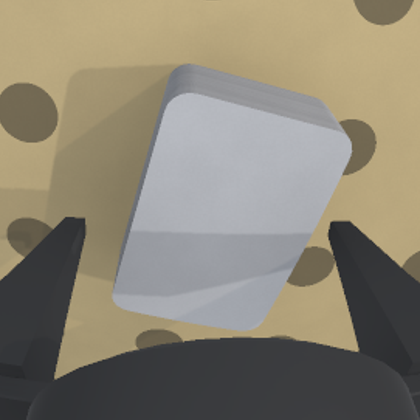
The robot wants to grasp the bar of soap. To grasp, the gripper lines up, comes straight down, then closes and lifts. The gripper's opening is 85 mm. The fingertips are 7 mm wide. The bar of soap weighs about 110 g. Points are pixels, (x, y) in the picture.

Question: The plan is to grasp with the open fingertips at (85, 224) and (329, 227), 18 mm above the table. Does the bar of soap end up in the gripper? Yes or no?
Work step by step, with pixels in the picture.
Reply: Way in: clear.
The fingers overlap it by 9 mm from their tips.
Width at the pads: 61 mm
Once gripped, the pads press on it about 15° from head-on.
Weight: about 110 g
Center of mass: (220, 211), 5 mm horizontally from the middle of where it's gripped
The pads can hold that.
Answer: Yes
